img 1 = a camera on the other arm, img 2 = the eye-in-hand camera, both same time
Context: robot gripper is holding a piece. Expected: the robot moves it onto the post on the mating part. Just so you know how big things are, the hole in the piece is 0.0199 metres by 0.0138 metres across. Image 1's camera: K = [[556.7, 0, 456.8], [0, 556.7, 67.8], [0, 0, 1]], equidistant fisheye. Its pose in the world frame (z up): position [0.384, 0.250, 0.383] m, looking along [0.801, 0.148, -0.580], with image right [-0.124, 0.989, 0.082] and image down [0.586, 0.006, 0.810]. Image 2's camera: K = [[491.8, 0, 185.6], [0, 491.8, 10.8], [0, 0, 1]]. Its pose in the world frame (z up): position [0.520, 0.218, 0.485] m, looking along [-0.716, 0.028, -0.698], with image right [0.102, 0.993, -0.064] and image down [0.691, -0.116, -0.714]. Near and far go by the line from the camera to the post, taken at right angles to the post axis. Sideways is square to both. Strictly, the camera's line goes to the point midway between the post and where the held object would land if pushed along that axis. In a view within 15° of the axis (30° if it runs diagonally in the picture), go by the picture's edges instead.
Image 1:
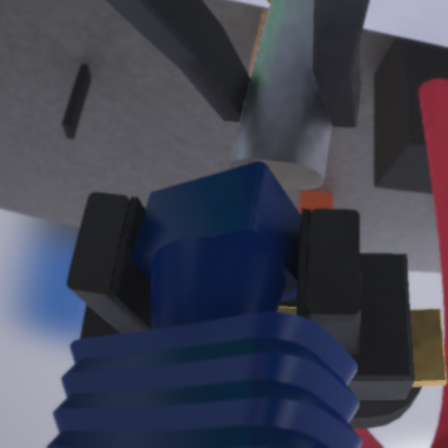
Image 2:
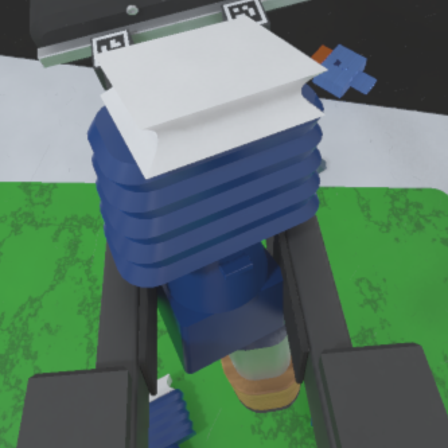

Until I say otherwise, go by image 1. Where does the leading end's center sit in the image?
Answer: (229, 212)
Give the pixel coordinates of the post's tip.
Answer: (276, 175)
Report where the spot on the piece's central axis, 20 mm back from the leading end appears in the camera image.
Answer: (214, 296)
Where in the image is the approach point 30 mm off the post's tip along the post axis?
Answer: (254, 323)
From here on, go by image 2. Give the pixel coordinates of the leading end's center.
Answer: (218, 312)
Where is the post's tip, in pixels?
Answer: (253, 318)
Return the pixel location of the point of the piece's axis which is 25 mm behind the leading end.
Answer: (214, 239)
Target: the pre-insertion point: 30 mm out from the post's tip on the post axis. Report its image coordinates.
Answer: (245, 285)
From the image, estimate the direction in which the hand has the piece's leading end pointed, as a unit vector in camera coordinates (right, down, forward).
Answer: [0.07, 0.92, 0.39]
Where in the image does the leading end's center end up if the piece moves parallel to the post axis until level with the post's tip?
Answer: (222, 321)
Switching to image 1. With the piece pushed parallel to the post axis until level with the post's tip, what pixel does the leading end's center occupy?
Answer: (237, 169)
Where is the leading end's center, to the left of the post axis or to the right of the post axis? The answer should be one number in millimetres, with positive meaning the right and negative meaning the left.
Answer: -7.9
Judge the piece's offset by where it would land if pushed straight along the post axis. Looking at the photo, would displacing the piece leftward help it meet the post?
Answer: No
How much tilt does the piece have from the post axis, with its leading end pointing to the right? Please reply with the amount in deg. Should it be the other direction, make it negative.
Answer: -1
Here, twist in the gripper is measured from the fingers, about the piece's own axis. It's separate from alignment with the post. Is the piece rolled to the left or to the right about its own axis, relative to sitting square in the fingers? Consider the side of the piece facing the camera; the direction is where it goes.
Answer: Left
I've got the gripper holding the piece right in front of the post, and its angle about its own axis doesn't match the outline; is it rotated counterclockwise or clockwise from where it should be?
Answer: It's rotated 21° counterclockwise from where it should be.
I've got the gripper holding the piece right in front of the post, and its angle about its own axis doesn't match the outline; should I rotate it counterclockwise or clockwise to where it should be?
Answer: Rotate it 21° clockwise.
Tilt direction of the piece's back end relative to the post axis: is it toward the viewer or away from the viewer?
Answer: Toward
